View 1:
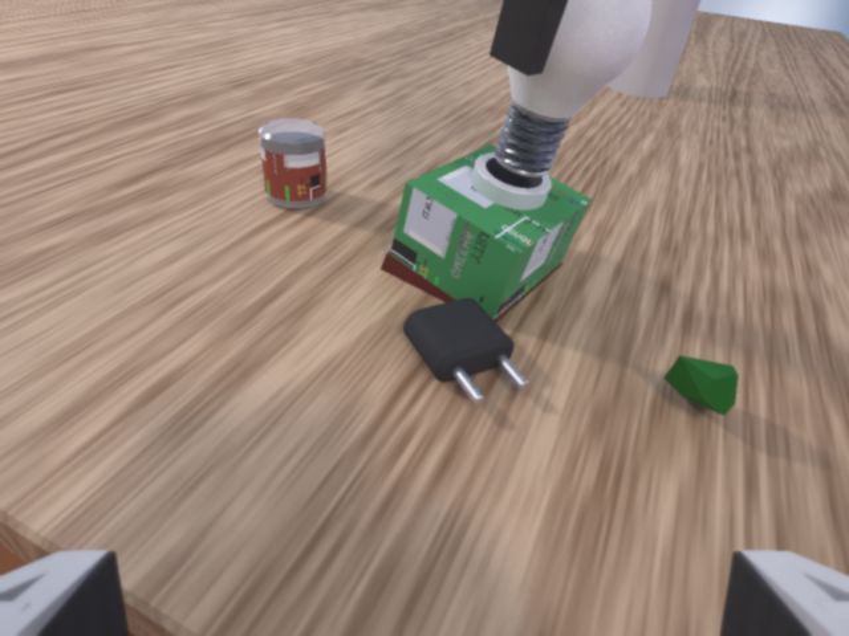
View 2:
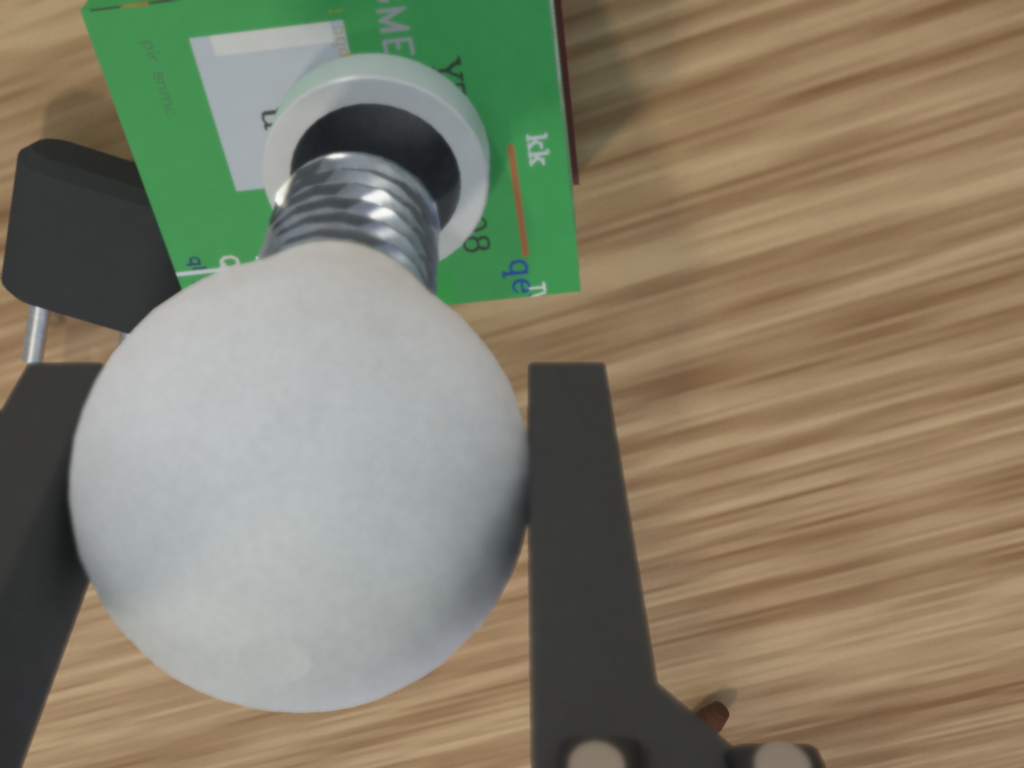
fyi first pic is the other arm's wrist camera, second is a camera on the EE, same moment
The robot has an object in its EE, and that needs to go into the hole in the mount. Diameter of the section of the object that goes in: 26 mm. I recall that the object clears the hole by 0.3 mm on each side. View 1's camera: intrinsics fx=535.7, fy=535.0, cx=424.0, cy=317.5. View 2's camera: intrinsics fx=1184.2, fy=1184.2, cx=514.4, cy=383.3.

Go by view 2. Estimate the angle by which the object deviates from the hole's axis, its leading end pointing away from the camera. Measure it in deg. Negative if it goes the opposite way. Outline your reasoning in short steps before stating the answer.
If it were straight, the object would be seen about 32° from end-on
It's seen about 32° from end-on
Its tail end leans 32 - 32 = 0°
Final answer: 0

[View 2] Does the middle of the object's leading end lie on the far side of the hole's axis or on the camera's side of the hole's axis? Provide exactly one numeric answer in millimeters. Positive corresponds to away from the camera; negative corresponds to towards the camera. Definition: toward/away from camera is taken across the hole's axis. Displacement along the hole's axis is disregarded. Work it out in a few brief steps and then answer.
View 2: leading end at (357, 223), hole at (375, 182)
View 1: leading end at (521, 162), hole at (514, 172)
Let g be the gap along the axis, d the offset away from view 2's camera, and s the offset to the right in view 2
s ≈ -1.6 mm
In view 2 it looks 6.7 mm out along the axis: 0.5 g + 0.86 d + 0.01 s = 6.7
In view 1 it looks 4.6 mm out along the axis: 0.9 g - 0.29 d + 0.32 s = 4.6
Solving: g = 6.9 mm, d = 3.8 mm
Final answer: +3.8

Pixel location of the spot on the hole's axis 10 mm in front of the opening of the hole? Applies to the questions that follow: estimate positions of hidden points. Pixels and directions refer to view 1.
(521, 151)

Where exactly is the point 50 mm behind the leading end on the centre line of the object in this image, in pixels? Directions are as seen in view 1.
(566, 40)

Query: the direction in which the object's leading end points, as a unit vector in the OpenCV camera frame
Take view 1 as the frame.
[-0.21, 0.71, 0.67]

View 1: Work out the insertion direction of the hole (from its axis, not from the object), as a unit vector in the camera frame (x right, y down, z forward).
[-0.21, 0.70, 0.68]

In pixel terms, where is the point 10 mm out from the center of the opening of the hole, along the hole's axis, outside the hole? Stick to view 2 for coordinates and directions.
(369, 215)

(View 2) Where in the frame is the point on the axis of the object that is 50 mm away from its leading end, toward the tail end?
(316, 440)

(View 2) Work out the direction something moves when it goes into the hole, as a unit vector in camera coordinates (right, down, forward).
[0.00, -0.63, 0.77]

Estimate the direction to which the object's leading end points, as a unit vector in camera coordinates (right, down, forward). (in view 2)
[0.00, -0.63, 0.78]

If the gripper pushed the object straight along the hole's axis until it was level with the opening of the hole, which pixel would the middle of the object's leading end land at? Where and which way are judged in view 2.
(362, 200)

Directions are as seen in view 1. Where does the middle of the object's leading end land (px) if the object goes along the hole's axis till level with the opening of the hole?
(516, 176)

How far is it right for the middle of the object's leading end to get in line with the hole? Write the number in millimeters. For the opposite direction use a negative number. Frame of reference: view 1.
-1.7

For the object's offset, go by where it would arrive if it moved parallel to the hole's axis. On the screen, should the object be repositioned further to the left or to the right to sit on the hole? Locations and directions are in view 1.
It should be repositioned further to the left.
